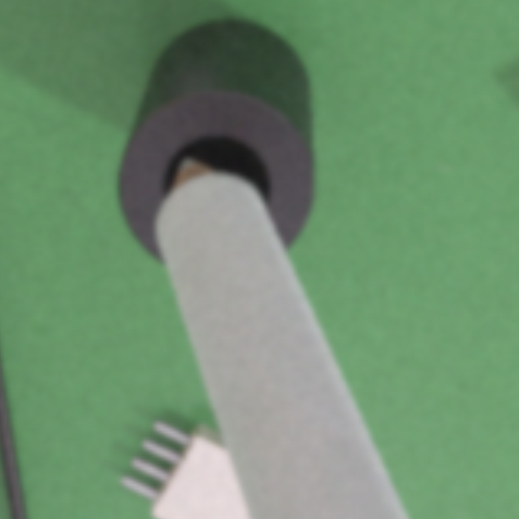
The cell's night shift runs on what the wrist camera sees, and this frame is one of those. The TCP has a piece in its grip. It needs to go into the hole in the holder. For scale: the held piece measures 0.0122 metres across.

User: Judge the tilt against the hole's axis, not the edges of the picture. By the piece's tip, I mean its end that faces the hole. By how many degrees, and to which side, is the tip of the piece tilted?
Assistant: 15° to the left

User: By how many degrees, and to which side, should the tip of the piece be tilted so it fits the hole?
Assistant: 15° to the right

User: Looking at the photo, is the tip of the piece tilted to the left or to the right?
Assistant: To the left.

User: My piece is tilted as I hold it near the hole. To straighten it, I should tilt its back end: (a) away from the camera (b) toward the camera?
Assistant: b

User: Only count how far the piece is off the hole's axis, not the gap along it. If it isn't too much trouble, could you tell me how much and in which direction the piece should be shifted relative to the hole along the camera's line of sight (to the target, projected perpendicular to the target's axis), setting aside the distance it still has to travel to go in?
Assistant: 4.6 mm away from the camera

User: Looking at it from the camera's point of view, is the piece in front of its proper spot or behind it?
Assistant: front

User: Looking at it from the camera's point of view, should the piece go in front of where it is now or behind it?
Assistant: behind

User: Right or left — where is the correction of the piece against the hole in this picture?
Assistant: Right
